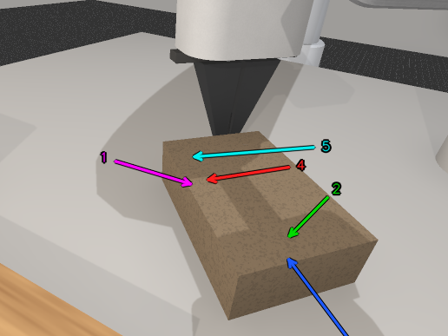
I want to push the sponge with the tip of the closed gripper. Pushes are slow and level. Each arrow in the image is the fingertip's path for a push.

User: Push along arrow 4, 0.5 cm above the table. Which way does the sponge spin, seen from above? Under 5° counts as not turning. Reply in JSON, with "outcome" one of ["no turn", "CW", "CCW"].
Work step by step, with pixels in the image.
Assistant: The push goes from (288, 167) to (208, 179).
In the image, it goes mostly left.
The center of mass is at (246, 203). Projected to the push's height, it's at (244, 215).
The push's line passes above the center of mass.
Pushing left, above the center of mass, turns it counterclockwise.
Answer: {"outcome": "CCW"}
